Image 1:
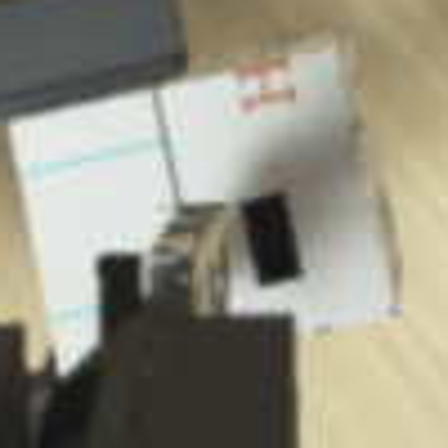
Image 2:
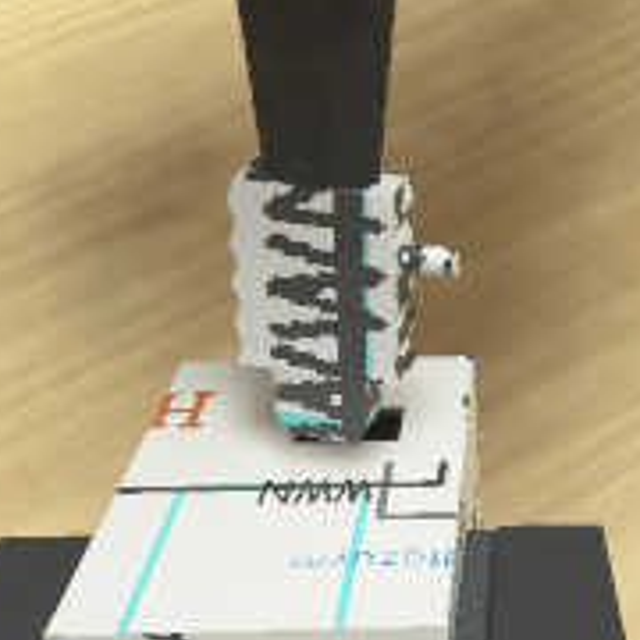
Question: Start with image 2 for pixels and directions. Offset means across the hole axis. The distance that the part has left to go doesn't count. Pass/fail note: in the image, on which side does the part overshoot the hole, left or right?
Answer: Left

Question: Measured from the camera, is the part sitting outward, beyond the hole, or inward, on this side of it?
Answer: Inward

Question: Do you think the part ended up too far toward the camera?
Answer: Yes

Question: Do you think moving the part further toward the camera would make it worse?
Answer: Yes

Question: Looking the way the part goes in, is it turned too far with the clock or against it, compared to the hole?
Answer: With it

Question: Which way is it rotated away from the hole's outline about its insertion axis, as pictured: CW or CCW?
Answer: CW

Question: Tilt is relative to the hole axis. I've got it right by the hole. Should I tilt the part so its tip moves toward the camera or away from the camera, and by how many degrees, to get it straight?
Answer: Tip toward the camera, 2.4°

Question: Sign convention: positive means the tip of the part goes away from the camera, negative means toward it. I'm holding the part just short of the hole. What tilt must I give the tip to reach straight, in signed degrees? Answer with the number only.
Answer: -2.4

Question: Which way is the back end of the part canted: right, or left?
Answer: It's canted right.

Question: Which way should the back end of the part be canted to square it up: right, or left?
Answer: It should be canted left.

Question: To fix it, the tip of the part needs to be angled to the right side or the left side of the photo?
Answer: It needs to be angled to the right side.
